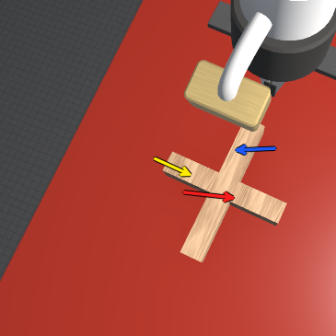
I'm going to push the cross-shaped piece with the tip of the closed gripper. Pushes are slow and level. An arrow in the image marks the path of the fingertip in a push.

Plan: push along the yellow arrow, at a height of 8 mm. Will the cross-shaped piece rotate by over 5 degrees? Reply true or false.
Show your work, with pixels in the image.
The push goes from [155, 158] to [189, 174].
In the image, it goes mostly right.
The center of mass is at [224, 188].
The push's line passes through the center of mass.
Pushing right, through the center of mass, slides it with almost no turn.
Answer: false
